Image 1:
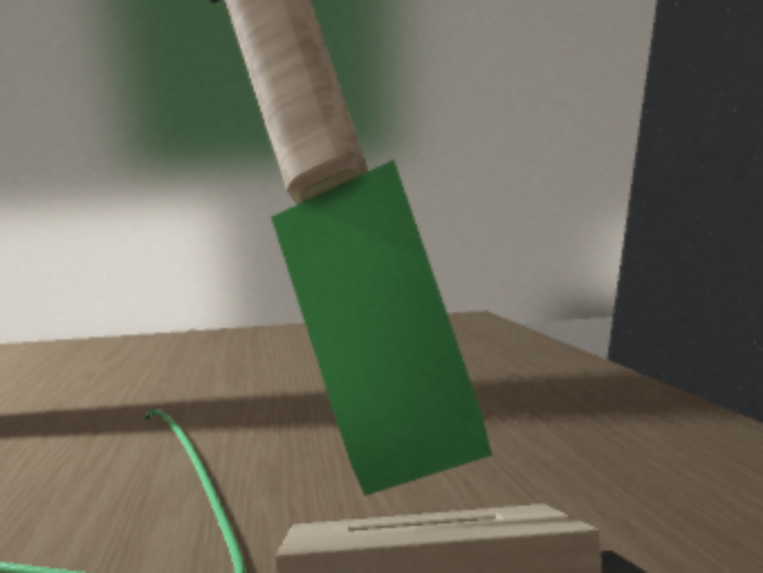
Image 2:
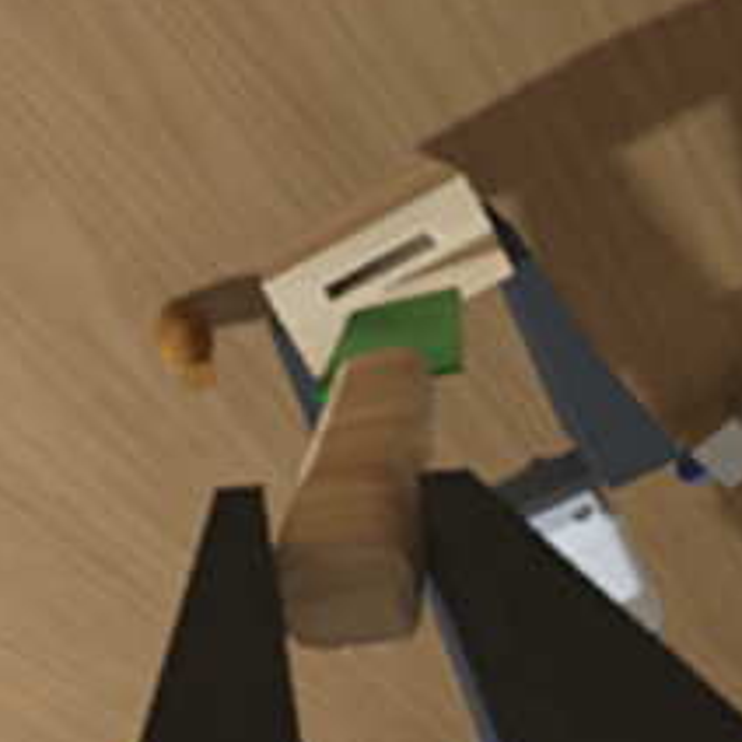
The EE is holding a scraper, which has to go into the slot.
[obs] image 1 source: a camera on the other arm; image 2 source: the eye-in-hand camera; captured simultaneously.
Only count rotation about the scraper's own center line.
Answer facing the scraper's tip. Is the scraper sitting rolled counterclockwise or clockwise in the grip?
clockwise
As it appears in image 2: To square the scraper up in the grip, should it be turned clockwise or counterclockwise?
clockwise
